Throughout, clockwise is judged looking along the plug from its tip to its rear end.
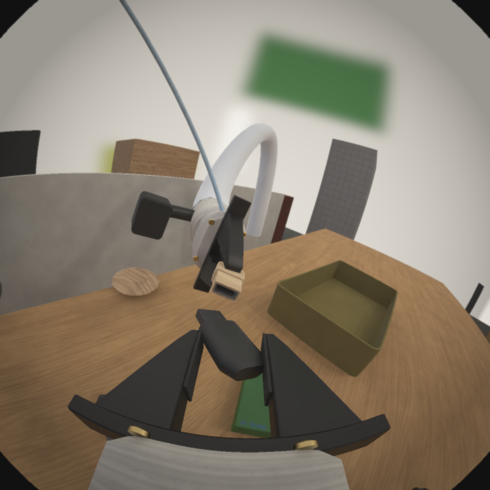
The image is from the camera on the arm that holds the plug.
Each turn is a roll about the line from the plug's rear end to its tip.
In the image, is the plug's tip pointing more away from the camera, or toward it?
away
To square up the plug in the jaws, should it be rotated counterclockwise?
no
